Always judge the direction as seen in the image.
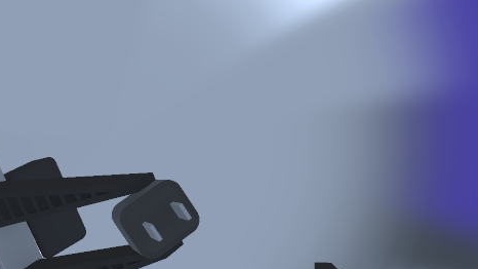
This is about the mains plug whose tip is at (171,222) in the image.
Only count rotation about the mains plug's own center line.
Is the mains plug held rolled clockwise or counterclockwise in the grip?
counterclockwise
